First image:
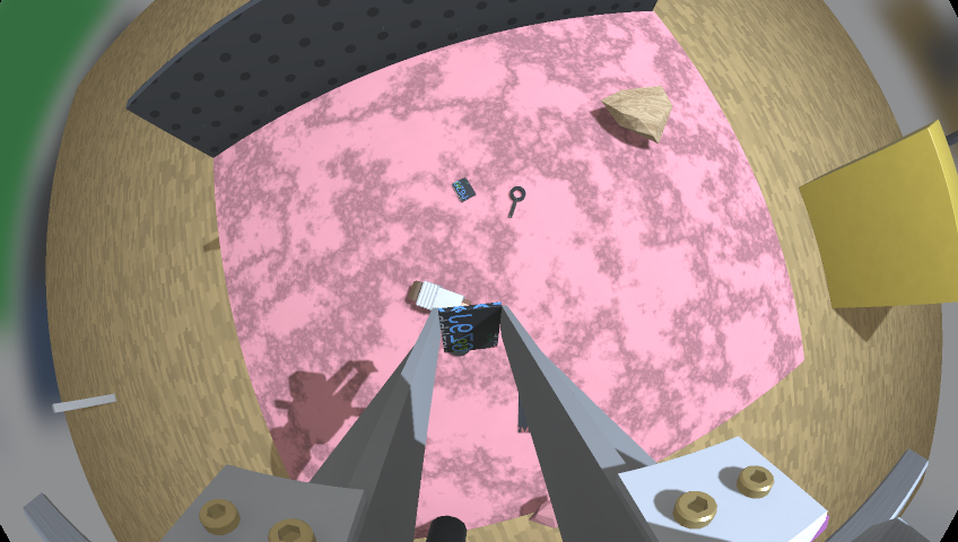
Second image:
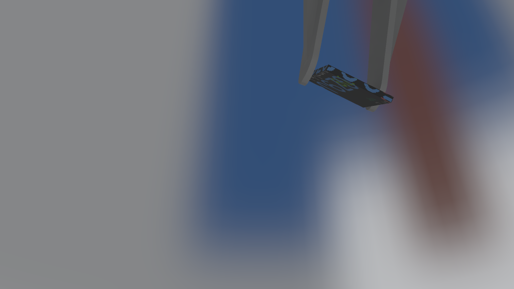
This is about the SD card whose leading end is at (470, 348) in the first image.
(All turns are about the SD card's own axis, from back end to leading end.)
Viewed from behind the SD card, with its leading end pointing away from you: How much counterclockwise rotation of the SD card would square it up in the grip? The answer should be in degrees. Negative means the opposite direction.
-5
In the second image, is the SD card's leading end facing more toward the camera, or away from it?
toward
